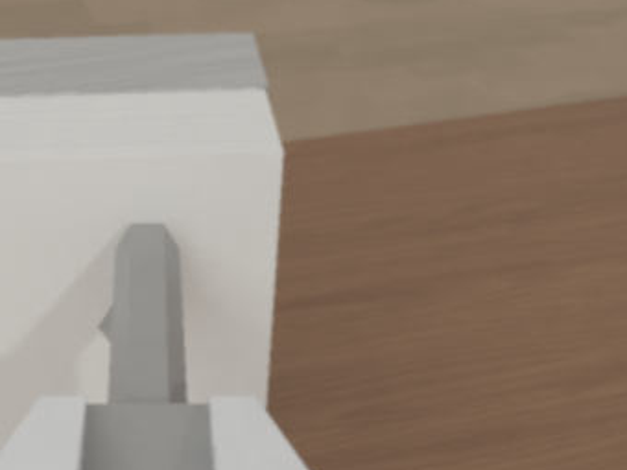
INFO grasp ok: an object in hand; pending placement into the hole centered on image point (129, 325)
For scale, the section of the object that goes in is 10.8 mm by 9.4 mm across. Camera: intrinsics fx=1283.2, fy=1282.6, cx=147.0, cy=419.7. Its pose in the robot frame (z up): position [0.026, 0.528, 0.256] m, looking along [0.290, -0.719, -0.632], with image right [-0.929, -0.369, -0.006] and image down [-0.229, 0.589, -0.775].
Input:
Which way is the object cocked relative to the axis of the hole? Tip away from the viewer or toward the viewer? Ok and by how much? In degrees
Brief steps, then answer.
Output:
If it were straight, the object would be seen about 32° from end-on
It's seen about 24° from end-on
Its back end leans 32 - 24 = 8° toward the viewer, so its tip points away from the viewer
Final answer: 8 degrees away

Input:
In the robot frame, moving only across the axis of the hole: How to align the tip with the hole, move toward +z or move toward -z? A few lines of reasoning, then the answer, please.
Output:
Move to the right ≈ -4.3 mm, along [-0.91, -0.42, 0.07]
Move away from the viewer ≈ 17.6 mm, along [-0.06, -0.03, -1.00]
z: -4.3 × 0.07 + 17.6 × -1.0 = -17.9 mm
Final answer: -z

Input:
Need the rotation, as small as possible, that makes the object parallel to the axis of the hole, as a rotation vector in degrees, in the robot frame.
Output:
[-7, -3, 3]

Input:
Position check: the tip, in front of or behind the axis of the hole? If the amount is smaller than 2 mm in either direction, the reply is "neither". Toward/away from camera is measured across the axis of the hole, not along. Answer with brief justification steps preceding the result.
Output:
Tip at (147, 247), hole at (129, 325)
Gap along the axis ≈ 2.8 mm
Pushed straight in, it lands at (146, 238)
Its miss has a component of 85.1 px toward the viewer
Scale that way ≈ 4.84 px/mm
Offset = 85.1 / 4.84 = 17.6 mm
Final answer: In front

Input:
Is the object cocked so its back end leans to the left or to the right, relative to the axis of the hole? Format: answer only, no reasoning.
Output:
Left

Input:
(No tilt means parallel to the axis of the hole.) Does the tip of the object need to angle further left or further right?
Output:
Further left

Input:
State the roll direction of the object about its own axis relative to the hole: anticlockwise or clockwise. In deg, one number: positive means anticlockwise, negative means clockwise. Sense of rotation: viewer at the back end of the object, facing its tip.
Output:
-1

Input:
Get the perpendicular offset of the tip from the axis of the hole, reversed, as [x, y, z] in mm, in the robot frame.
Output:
[2.8, 1.3, -17.8]
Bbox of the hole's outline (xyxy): [99, 302, 159, 348]
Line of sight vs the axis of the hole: 35 degrees
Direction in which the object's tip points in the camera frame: [0.00, -0.53, 0.85]
